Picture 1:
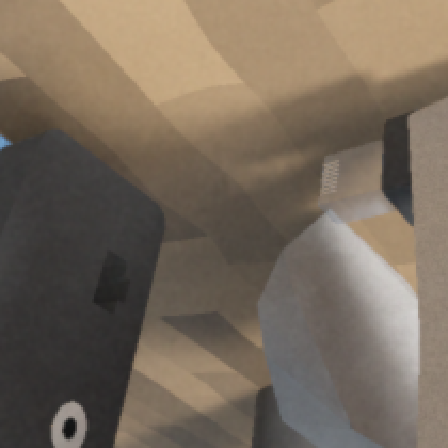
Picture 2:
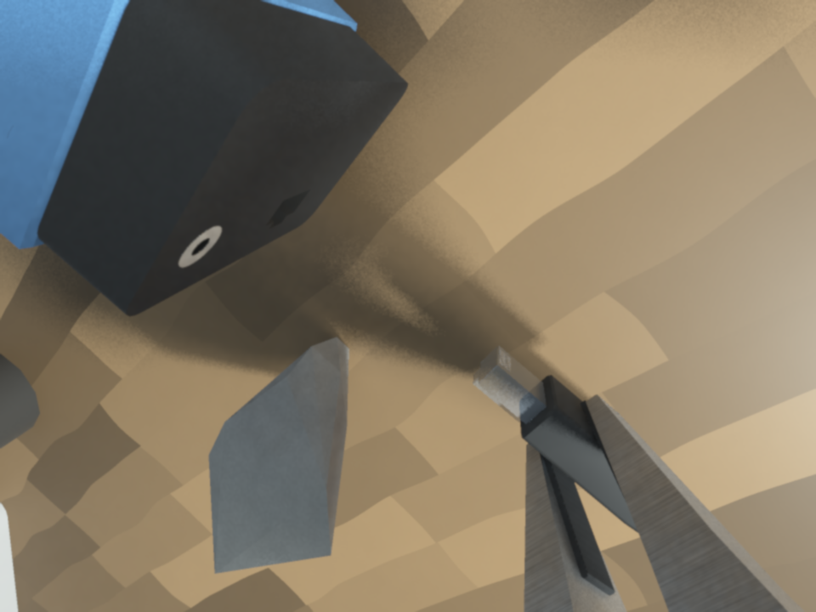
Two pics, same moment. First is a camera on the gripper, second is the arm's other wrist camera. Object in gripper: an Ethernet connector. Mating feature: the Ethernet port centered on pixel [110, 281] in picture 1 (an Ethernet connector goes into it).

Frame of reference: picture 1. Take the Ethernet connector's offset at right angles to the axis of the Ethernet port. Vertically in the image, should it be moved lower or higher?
Lower
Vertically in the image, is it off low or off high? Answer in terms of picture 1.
High
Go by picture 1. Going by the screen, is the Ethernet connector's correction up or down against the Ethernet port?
The correction is down on the screen.
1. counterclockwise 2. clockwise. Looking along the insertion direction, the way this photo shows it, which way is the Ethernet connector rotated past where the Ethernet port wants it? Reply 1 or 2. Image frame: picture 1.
2
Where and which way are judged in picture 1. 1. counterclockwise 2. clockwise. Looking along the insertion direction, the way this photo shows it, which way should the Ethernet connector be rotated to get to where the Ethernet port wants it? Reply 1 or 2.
1
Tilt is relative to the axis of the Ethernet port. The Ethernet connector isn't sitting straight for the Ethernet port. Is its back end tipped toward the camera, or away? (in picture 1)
Toward
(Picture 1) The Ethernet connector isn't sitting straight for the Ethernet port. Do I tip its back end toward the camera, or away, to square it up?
Away
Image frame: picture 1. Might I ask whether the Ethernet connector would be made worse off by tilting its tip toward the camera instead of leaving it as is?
No
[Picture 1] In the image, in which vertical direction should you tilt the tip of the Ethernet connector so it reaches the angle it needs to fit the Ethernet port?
Up
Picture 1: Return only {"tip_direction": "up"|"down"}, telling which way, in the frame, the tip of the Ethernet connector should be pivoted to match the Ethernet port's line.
{"tip_direction": "up"}
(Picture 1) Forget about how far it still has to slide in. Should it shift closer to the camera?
Yes
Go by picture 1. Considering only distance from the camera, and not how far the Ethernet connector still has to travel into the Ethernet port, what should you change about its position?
Move it closer to the camera
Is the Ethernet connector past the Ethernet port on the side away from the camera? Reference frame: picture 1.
Yes
